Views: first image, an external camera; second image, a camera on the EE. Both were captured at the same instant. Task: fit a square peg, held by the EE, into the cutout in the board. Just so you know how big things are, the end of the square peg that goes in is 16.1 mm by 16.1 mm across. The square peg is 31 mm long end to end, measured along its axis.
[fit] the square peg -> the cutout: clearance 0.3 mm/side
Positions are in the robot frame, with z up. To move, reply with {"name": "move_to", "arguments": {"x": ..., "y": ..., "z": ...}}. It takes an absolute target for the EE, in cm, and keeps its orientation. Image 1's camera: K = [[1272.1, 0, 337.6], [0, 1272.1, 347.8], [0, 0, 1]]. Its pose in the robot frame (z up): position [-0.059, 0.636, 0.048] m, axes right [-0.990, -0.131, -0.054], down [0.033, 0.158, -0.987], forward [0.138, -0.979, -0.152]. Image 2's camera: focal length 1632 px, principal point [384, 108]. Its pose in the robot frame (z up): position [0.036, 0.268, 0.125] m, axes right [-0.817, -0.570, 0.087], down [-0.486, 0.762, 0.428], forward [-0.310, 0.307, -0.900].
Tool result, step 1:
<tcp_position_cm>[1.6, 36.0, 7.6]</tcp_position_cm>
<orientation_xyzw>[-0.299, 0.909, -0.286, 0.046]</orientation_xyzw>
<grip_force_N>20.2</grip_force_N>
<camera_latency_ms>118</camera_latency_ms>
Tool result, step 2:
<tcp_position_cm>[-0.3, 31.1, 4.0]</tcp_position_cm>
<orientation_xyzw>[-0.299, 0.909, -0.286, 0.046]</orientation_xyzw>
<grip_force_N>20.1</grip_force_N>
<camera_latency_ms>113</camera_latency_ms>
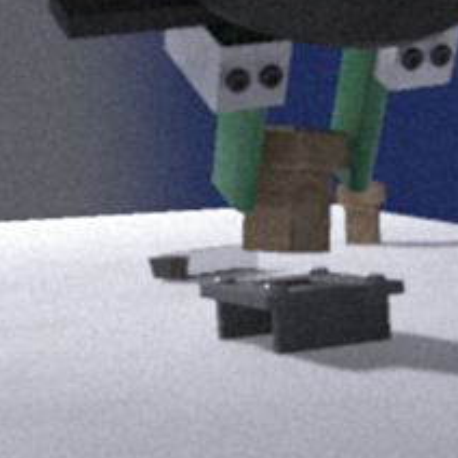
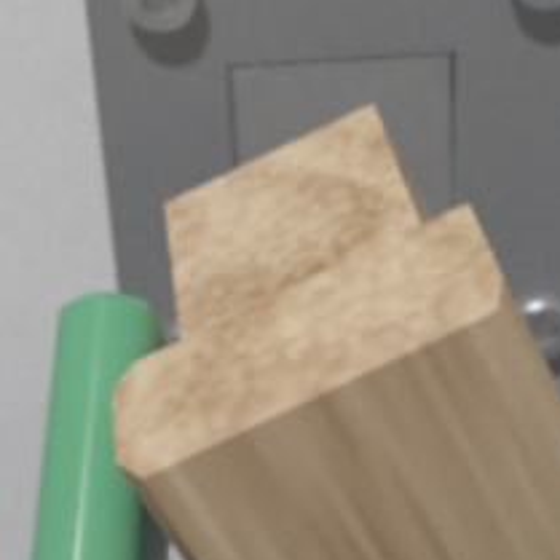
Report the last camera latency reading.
113 ms
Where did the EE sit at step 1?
[1.6, 36.0, 7.6]
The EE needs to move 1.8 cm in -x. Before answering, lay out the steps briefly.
Now at [-0.3, 31.1, 4.0]
Move by [-1.8, 0.0, 0.0]
x: -0.3 - 1.8 = -2.1
y: 31.1 + 0.0 = 31.1
z: 4.0 + 0.0 = 4.0
Answer: {"name": "move_to", "arguments": {"x": -2.1, "y": 31.1, "z": 4.0}}
